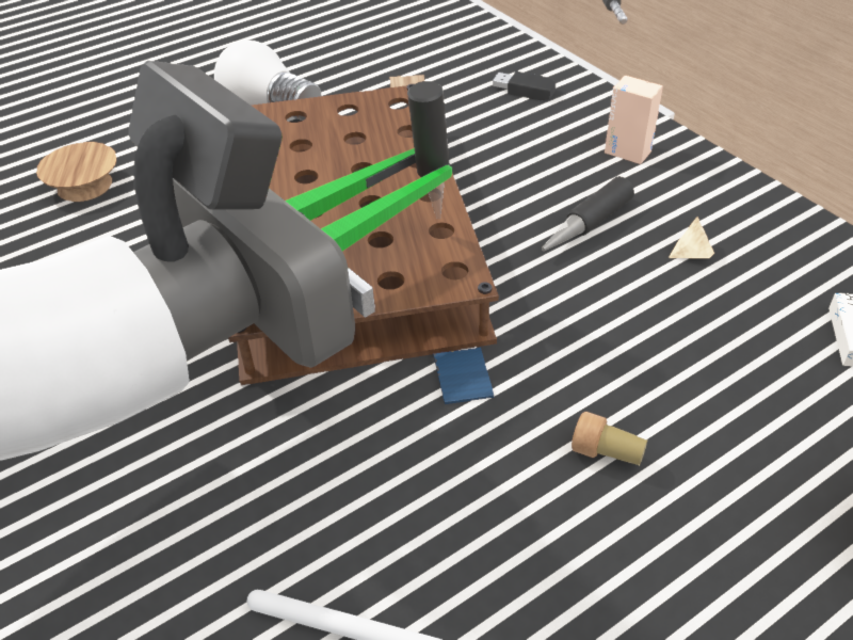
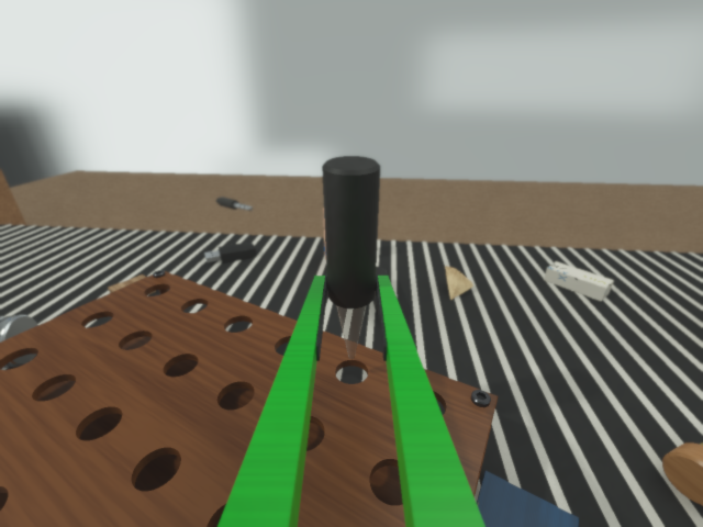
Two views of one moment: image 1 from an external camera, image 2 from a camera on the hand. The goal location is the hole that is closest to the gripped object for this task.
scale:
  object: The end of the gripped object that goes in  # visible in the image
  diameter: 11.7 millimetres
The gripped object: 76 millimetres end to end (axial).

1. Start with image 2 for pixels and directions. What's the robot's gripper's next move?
Swing the gripped object's top 5 degrees away from the camera, pivoting on its leading end. Move the gripped object 1.8 mm away from the camera. Then push it straight in.
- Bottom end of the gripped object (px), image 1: [438, 217]
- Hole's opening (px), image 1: [441, 230]
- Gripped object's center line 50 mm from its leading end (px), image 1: [430, 137]
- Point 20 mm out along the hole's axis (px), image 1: [440, 199]
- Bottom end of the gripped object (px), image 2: [351, 356]
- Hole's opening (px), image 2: [351, 371]
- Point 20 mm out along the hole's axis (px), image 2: [351, 332]
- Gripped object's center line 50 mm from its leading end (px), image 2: [351, 245]
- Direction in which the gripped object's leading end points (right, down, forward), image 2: [0.00, 0.85, 0.53]
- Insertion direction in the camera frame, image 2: [0.00, 0.89, 0.46]
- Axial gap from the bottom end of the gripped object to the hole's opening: 9.5 mm
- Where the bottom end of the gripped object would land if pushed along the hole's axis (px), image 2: [351, 374]
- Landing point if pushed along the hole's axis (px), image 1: [438, 232]
